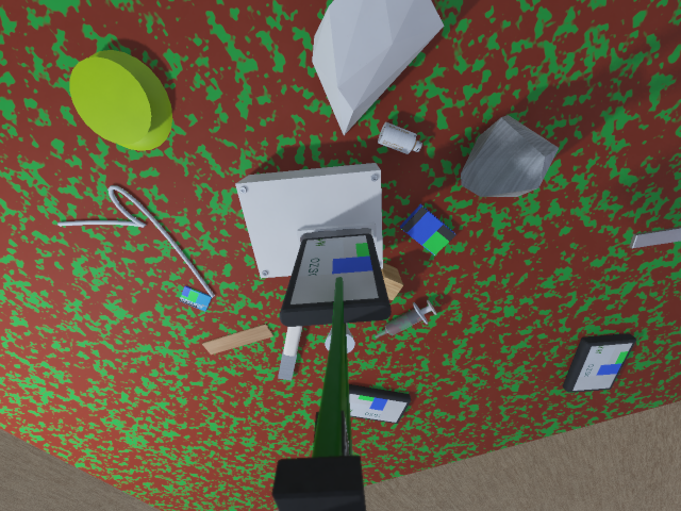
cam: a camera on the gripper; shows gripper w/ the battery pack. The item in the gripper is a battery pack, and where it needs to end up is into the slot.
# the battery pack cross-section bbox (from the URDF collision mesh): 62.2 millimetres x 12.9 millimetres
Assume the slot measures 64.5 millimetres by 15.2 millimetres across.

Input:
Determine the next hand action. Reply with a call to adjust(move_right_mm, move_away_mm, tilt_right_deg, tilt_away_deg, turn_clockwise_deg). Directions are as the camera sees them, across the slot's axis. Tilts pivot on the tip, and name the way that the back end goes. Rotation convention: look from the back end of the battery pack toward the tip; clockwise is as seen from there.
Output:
adjust(0.0, 0.0, 0, 0, 0)
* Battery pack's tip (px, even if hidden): (337,242)
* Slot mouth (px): (337,238)
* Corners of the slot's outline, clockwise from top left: (299,233), (372,227), (373,243), (302,249)
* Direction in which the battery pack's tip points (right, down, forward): [0.00, -0.47, 0.88]
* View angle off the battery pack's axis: 25.0°
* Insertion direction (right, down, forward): [0.00, -0.47, 0.88]
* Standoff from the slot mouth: 8.1 mm
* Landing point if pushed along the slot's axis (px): (337,238)
